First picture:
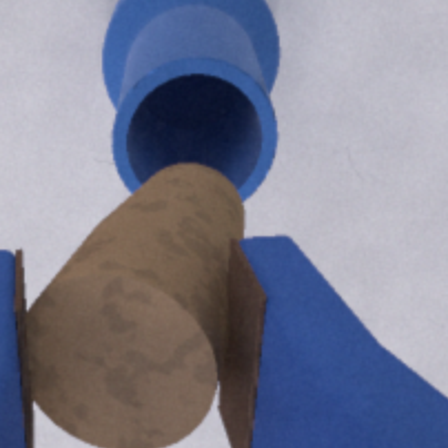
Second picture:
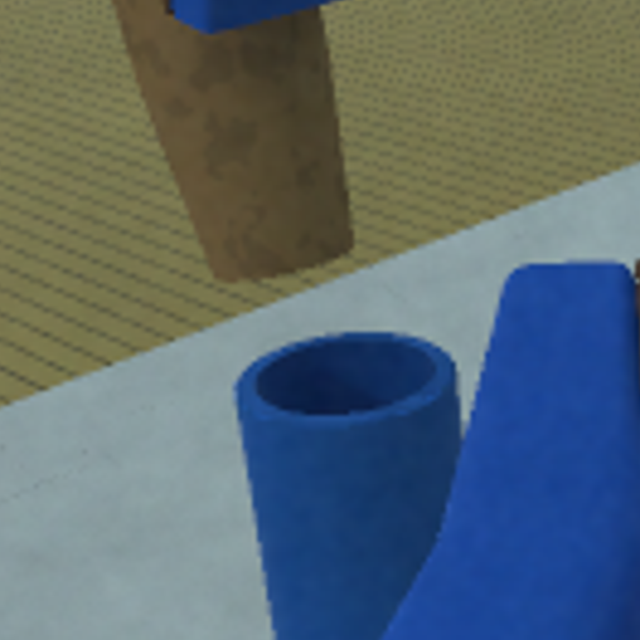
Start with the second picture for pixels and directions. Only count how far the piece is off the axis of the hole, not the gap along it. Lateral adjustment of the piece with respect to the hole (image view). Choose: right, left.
Right
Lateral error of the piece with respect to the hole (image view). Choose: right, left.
Left
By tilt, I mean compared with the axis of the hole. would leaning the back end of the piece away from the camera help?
no
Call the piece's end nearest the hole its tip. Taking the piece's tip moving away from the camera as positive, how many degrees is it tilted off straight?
-9.6°
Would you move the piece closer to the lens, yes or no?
No
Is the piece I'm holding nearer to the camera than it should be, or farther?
It's nearer than it should be.
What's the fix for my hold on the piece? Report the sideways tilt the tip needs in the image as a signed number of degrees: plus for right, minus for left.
-6.4°
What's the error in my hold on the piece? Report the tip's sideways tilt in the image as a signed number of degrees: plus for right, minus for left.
6.4°
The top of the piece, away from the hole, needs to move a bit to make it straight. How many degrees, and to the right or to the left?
6.4° to the right
